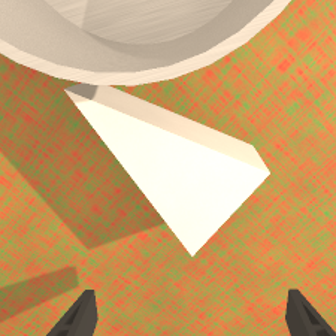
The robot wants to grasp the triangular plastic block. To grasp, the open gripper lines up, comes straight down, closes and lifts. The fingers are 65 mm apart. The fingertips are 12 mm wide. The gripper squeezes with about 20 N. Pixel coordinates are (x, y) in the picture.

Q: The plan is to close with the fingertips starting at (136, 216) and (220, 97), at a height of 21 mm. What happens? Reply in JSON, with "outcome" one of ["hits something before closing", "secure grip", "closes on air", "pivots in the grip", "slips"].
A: {"outcome": "secure grip"}
